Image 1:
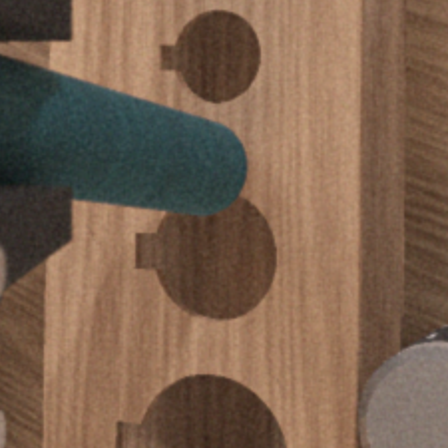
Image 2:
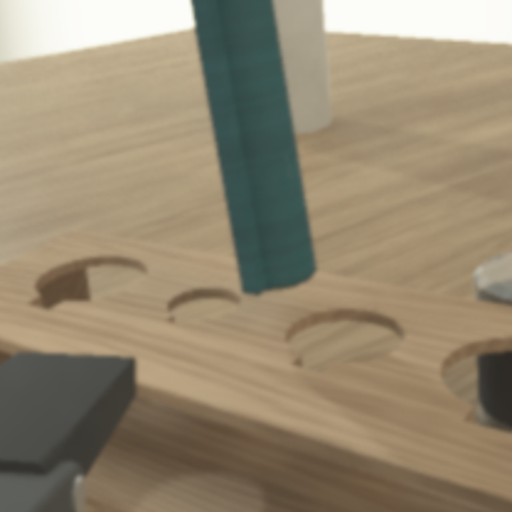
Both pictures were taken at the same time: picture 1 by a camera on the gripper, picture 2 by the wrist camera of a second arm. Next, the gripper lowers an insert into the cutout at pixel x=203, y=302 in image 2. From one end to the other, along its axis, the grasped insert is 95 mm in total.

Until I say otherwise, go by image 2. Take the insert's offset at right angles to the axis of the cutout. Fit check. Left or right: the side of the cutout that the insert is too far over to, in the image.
Right
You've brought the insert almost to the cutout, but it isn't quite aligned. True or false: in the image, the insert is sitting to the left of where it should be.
False
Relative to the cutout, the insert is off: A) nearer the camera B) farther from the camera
A
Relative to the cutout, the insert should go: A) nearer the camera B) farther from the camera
B
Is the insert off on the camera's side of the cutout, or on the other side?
the camera's side
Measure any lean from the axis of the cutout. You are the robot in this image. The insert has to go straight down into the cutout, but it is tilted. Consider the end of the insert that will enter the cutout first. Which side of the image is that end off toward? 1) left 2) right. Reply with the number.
2
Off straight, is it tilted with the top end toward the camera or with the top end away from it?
Top away
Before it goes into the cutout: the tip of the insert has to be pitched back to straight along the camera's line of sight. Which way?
Away from the lens
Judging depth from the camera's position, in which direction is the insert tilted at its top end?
Away from the camera's position
